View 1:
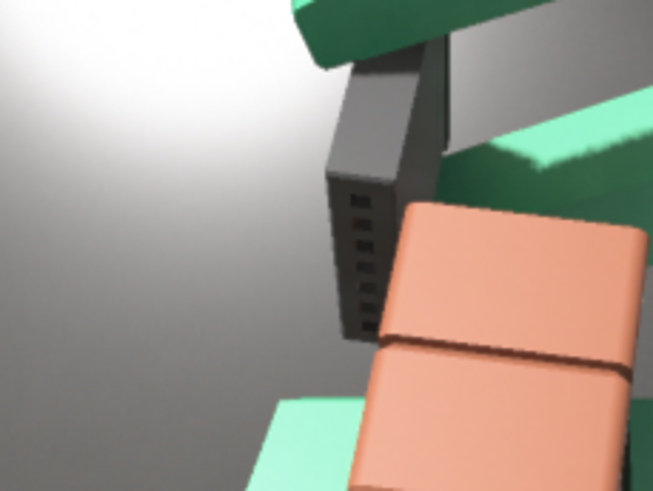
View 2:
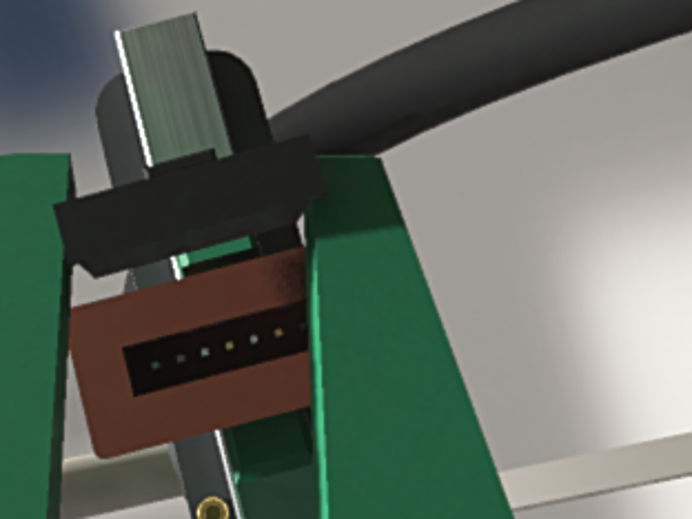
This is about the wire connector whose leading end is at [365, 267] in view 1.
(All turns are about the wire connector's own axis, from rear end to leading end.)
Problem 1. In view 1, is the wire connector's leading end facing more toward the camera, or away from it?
toward
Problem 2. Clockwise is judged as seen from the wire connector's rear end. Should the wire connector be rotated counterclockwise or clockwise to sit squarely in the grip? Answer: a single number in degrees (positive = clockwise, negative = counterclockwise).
16.1
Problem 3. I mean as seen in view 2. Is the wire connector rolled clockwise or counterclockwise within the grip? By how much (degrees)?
16.1° counterclockwise
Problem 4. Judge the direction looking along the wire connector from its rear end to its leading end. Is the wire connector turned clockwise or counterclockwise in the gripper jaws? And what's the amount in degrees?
16.1° counterclockwise
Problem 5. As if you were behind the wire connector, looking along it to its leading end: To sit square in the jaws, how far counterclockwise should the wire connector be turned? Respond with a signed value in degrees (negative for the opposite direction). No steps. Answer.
-16.1
